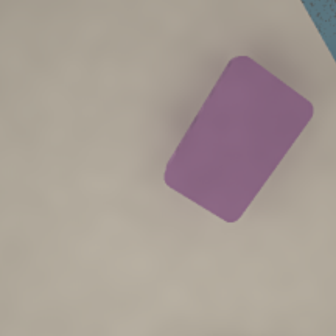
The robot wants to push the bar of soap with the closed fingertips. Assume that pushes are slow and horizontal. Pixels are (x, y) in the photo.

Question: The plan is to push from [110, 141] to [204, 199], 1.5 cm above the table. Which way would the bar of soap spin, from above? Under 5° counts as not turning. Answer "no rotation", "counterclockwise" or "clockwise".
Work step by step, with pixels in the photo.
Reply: In the photo, it goes mostly right.
The center of mass is at [234, 142].
The push's line passes below the center of mass.
Pushing right, below the center of mass, turns it counterclockwise.
Answer: counterclockwise
